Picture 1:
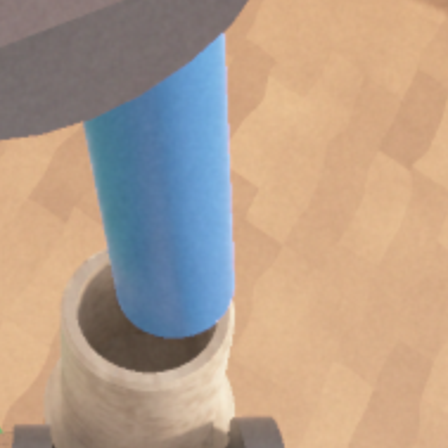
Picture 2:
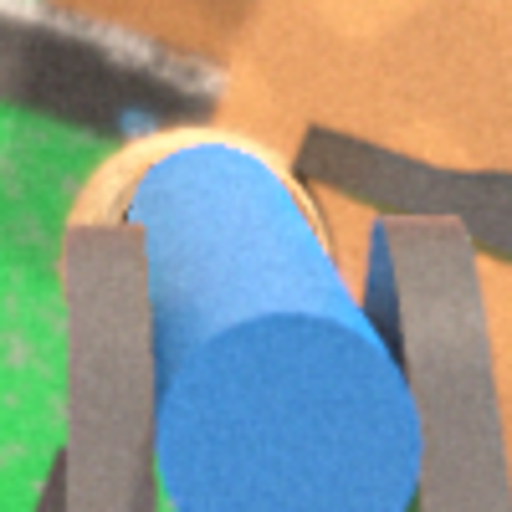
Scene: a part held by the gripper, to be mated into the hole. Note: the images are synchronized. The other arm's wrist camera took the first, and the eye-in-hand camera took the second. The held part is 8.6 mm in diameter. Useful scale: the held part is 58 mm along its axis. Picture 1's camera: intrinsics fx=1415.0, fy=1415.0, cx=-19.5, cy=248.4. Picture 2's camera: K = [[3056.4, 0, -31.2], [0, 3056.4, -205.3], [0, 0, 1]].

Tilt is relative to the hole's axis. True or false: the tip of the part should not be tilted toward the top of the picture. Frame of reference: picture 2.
True
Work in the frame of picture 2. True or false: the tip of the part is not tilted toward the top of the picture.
False
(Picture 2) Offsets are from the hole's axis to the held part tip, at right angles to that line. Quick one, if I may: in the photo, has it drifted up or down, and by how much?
Up, 2.1 mm
